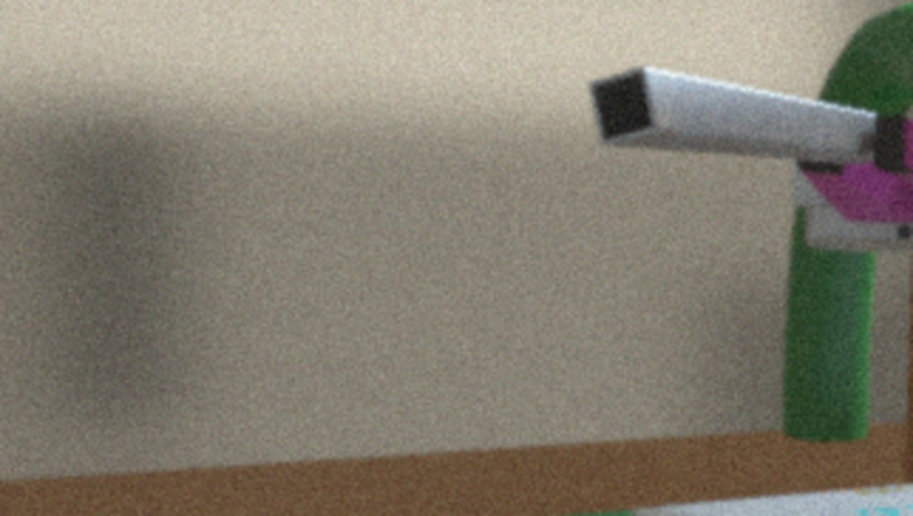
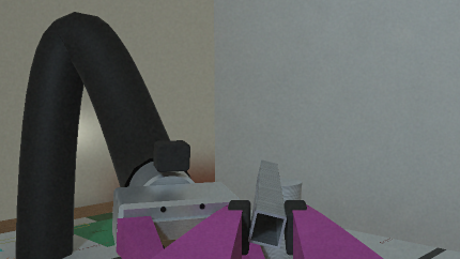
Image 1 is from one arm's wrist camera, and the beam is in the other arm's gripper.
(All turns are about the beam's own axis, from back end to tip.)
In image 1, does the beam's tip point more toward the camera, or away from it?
Toward
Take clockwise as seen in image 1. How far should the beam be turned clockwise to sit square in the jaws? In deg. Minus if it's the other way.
13.4
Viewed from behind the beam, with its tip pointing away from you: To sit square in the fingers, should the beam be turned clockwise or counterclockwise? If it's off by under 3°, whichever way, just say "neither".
Counterclockwise
